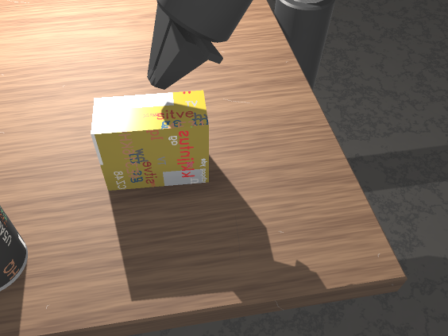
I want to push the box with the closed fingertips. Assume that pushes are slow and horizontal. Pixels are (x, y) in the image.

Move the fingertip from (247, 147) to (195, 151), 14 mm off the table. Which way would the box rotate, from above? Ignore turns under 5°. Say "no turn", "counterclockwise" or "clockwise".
no turn
